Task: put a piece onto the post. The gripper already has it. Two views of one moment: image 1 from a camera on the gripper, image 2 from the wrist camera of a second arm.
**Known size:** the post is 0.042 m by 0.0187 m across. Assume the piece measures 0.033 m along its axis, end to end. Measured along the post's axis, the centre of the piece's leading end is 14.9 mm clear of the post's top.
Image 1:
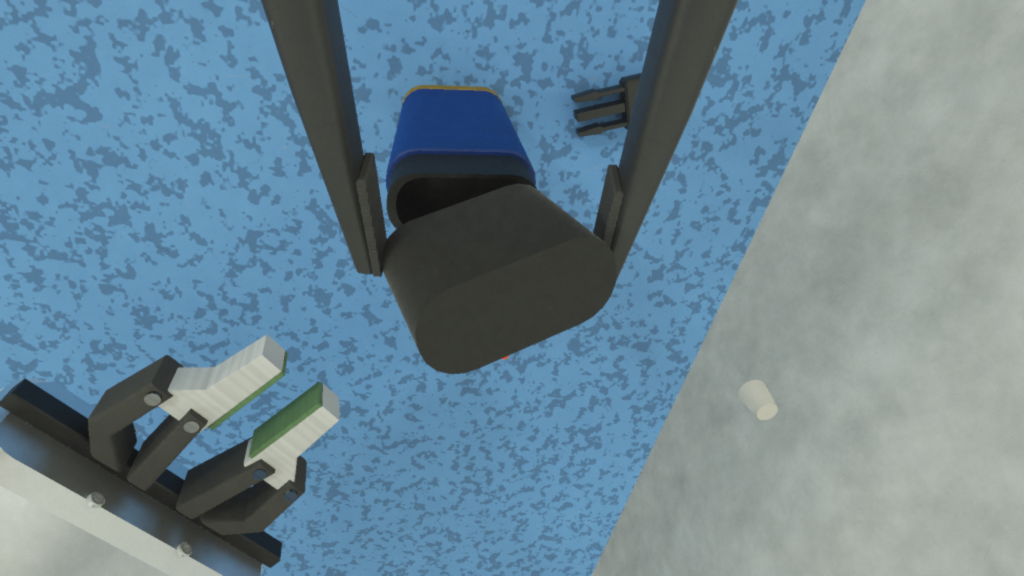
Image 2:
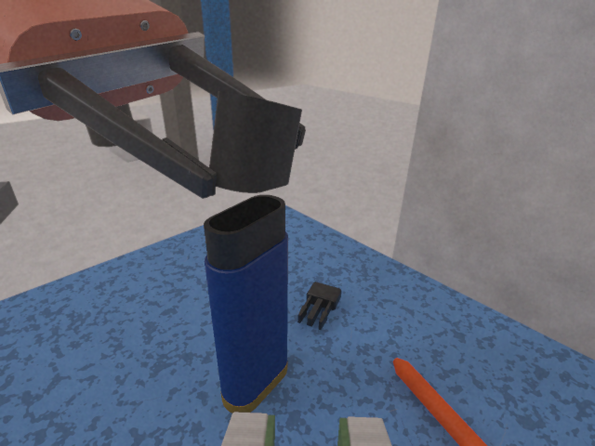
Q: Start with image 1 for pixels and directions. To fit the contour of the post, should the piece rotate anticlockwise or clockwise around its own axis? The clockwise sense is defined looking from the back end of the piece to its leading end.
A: Clockwise
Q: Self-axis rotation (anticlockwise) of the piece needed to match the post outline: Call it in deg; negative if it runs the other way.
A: -15
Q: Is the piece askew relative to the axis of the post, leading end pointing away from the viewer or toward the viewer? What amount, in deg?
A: Toward, 2 deg
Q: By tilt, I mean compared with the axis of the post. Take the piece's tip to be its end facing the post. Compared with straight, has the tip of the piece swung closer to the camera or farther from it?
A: closer
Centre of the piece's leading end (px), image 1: [469, 241]
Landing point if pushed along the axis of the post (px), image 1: [466, 217]
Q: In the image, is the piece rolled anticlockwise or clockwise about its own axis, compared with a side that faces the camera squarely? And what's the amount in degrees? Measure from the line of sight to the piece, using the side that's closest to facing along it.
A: Clockwise, 21 deg
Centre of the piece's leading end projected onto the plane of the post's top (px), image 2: [252, 214]
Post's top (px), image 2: [246, 212]
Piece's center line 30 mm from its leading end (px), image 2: [262, 108]
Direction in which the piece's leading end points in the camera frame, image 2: [-0.19, 0.94, 0.27]
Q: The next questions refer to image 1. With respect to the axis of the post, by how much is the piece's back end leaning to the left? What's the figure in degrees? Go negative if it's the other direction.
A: -16
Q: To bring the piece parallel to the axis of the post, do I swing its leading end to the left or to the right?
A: Right
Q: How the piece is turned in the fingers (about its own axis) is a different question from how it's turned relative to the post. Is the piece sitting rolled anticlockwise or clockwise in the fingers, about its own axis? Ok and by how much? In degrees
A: Anticlockwise, 15 deg
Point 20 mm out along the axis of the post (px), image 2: [244, 169]
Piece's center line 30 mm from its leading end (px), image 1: [516, 300]
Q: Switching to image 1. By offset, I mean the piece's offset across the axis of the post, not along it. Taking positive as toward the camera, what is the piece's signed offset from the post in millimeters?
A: -3.2 mm
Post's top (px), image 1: [464, 206]
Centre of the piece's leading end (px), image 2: [251, 182]
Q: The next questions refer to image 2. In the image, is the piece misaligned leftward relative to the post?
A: No
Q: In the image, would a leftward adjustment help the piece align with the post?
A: Yes
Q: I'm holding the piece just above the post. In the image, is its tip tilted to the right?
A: No
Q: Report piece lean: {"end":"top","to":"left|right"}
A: {"end":"top","to":"right"}
